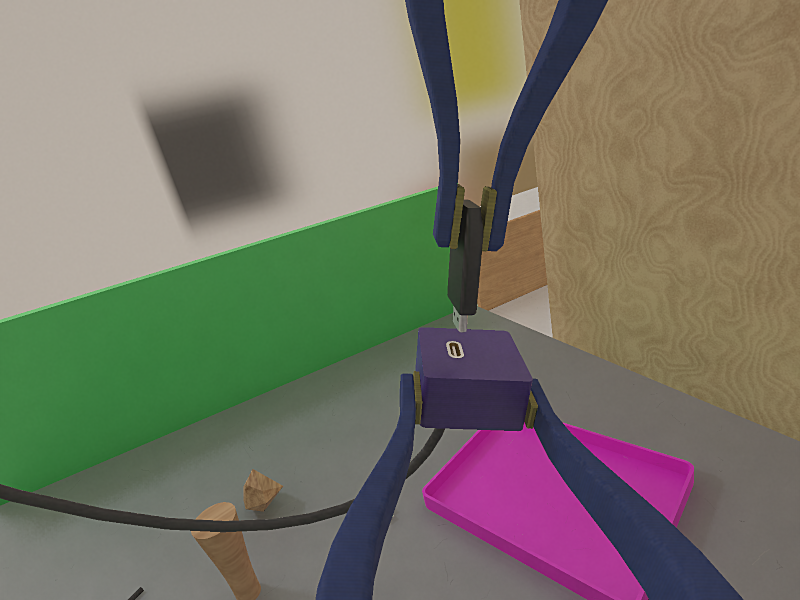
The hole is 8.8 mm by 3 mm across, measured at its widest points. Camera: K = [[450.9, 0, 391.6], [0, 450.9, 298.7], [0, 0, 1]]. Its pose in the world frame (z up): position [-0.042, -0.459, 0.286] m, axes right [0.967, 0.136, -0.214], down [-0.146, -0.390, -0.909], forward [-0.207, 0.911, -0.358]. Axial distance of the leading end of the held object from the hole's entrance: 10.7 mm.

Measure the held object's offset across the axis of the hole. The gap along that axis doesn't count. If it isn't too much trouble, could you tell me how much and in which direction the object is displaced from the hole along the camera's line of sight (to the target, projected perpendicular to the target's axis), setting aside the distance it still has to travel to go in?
5 mm toward the camera

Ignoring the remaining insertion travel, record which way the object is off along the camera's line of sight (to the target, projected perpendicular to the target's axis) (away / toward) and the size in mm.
Toward, 5 mm

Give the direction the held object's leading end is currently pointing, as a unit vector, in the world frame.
[-0.22, 0.01, -0.97]

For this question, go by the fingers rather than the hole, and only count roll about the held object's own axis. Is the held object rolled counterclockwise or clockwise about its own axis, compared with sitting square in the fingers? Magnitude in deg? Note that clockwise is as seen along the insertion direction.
counterclockwise, 8°
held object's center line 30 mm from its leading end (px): (466, 227)
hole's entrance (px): (454, 349)

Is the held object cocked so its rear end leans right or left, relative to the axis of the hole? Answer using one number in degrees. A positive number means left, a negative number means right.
2

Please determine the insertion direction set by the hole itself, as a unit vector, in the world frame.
[-0.26, 0.00, -0.97]
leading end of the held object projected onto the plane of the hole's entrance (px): (455, 357)
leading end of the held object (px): (459, 326)
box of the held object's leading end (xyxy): [452, 320, 466, 332]

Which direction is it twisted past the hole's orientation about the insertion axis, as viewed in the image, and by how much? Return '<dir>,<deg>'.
counterclockwise,8

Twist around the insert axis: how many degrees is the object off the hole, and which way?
8°, counterclockwise
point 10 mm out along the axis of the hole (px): (458, 321)
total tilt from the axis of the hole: 2°
